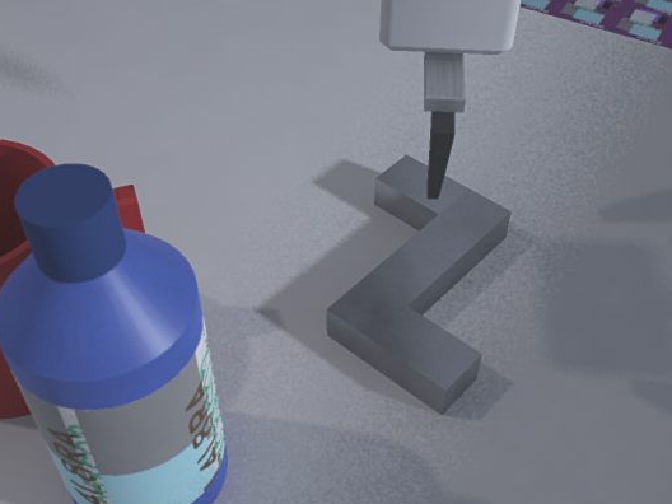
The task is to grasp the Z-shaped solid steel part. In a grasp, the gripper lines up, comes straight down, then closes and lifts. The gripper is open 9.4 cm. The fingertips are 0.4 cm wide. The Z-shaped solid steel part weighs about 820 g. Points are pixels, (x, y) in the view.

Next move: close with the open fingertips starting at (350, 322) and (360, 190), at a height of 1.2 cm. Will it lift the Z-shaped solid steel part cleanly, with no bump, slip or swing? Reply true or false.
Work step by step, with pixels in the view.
Way in: a finger hits the Z-shaped solid steel part at (353, 312).
Answer: false
